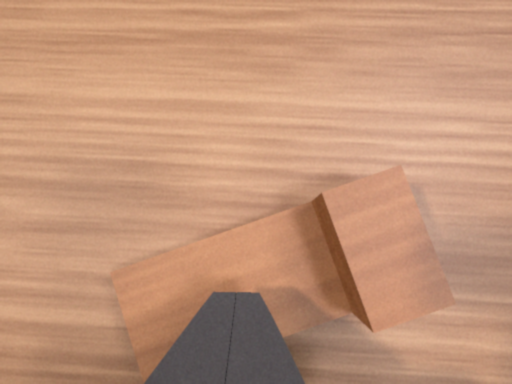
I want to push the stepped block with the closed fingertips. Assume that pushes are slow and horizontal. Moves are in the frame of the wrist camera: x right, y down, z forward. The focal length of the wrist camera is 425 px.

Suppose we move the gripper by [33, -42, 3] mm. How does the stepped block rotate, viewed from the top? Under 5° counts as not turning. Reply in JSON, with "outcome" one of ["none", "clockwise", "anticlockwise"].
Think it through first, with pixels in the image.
The push goes from [237, 302] to [341, 167].
In the image, it goes mostly up.
The center of mass is at [304, 266]. Projected to the push's height, it's at [309, 271].
The push's line passes left of the center of mass.
Pushing up, left of the center of mass, turns it clockwise.
Answer: {"outcome": "clockwise"}

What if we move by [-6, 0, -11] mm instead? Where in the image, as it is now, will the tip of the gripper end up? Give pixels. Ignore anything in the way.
[214, 312]

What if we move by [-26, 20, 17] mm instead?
[165, 346]

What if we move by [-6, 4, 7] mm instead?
[218, 308]
